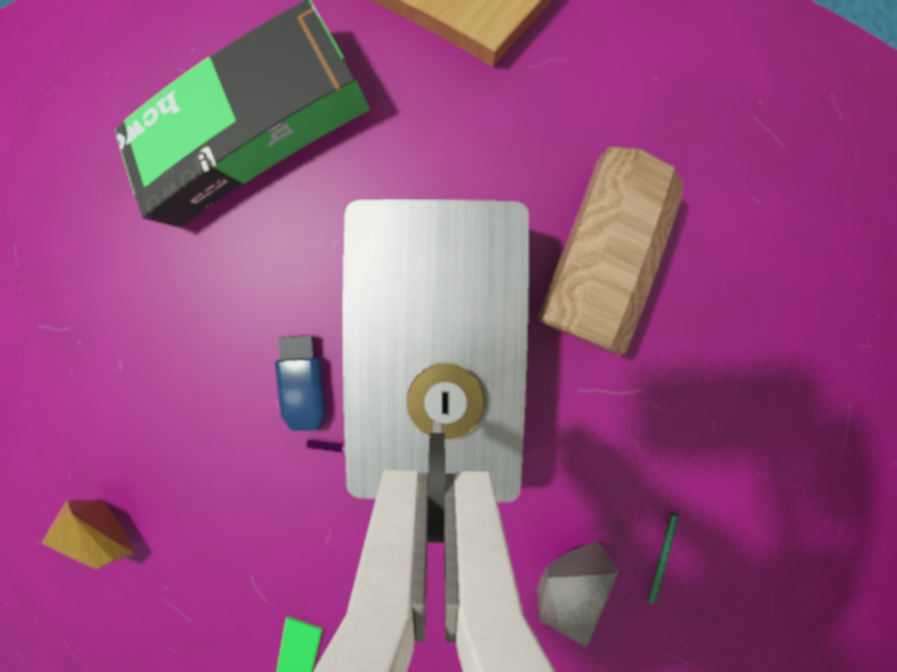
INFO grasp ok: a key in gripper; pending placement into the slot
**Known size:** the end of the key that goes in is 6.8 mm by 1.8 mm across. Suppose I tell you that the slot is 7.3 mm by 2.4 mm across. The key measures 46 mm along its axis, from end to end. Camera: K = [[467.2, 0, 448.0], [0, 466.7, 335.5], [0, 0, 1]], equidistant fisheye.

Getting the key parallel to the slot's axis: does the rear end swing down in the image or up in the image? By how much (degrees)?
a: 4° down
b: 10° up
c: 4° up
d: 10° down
c
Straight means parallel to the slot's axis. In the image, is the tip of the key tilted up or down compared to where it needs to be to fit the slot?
up
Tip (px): (437, 425)
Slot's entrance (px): (445, 403)
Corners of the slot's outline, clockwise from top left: (441, 391), (449, 391), (449, 414), (441, 414)
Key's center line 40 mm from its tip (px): (436, 495)
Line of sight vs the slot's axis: 12°
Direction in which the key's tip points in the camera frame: [-0.02, -0.13, 0.99]
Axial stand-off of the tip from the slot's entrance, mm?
Hard to tell when looking along the axis: probably 14 to 29 mm. A look from the side would help.
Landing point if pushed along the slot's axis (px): (440, 406)
